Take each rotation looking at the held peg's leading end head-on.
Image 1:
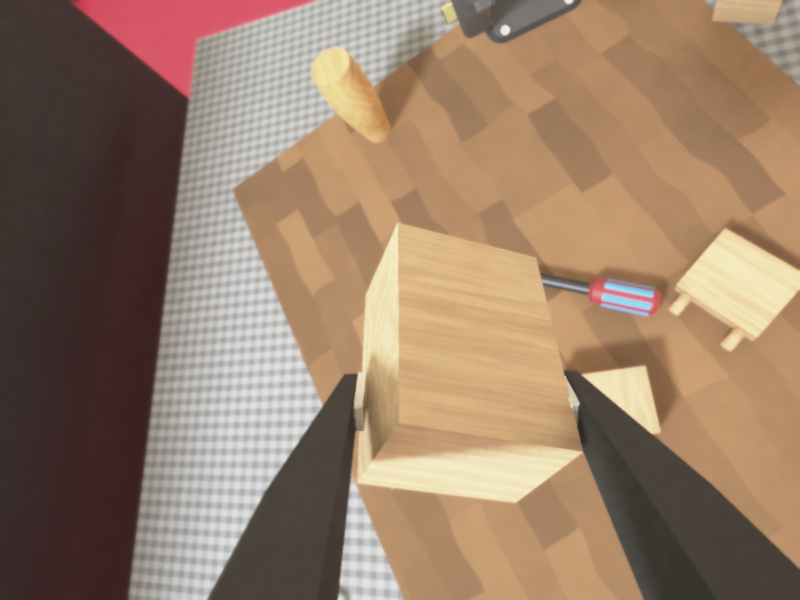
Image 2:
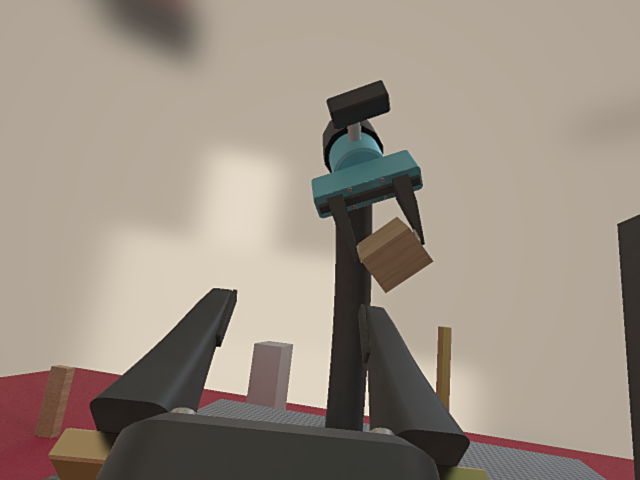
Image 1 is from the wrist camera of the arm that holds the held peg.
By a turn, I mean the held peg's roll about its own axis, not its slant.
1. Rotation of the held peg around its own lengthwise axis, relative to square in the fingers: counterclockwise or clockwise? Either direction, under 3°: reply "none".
counterclockwise
